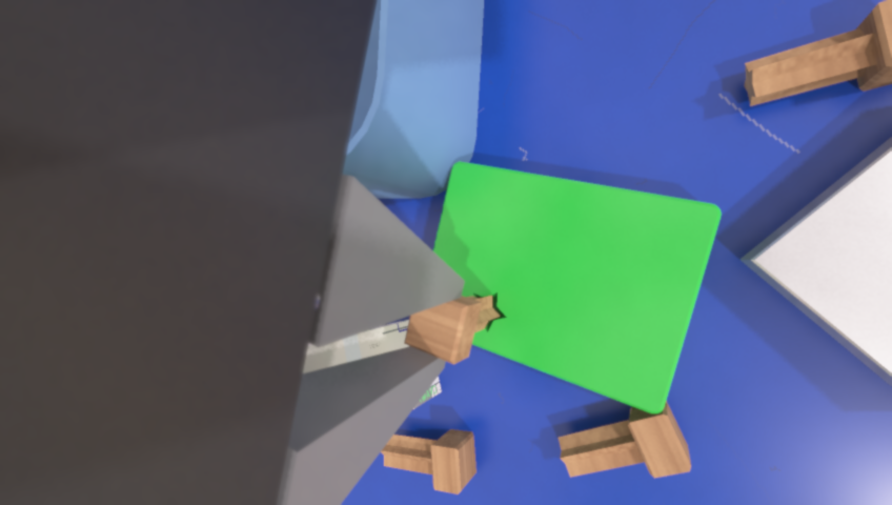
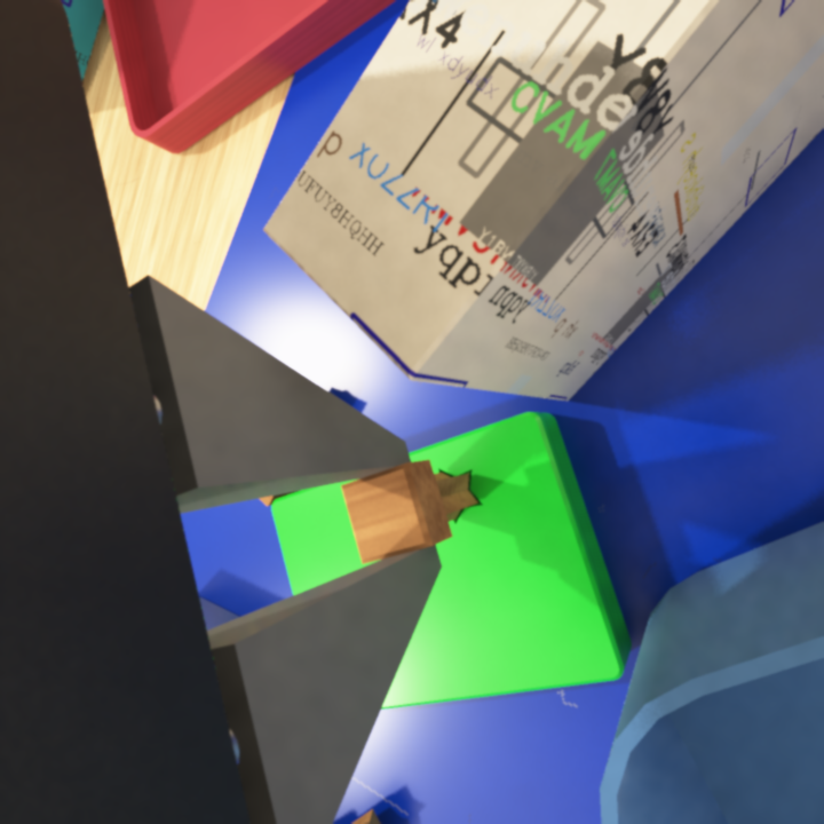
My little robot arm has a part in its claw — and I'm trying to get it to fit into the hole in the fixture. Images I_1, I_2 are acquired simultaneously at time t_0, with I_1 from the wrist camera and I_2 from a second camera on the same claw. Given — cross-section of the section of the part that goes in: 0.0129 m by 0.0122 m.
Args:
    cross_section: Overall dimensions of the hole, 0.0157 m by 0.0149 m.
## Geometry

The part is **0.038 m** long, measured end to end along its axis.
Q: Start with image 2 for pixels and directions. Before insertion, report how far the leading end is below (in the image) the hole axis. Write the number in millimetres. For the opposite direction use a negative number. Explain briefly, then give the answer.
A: Leading end at [455, 493], hole at [455, 493]
Gap along the axis ≈ 1.5 mm
Pushed straight in, it lands at [457, 492]
Its miss has a component of 0.1 px up in the image
Scale that way ≈ 3.8 px/mm
Offset = 0.1 / 3.8 = 0.0 mm
Answer: 0.0
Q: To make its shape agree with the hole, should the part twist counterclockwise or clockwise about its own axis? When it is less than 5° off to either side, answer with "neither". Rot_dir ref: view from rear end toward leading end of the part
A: neither
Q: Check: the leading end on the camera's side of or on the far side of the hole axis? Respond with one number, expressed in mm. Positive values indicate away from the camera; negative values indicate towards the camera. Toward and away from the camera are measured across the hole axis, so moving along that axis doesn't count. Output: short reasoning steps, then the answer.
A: Image 2: leading end at [455, 493], hole at [455, 493]
Image 1: leading end at [483, 310], hole at [486, 310]
Let g be the gap along the axis, d the offset away from image 2's camera, and s the offset downward in image 2
s ≈ 0.0 mm
In image 2 it looks 0.0 mm out along the axis: 0.4 g + 0.92 d = 0.0
In image 1 it looks 1.1 mm out along the axis: 0.38 g - 0.77 d - 0.52 s = 1.1
Solving: g = 1.5 mm, d = -0.7 mm
Answer: -0.7
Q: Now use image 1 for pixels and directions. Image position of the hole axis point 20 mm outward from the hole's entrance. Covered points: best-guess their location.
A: [464, 317]
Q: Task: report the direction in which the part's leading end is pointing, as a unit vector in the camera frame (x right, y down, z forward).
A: [0.45, 0.01, 0.89]
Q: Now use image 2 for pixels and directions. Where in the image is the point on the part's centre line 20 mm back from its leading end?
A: [421, 503]
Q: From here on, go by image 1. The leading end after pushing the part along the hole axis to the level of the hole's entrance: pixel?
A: [484, 310]
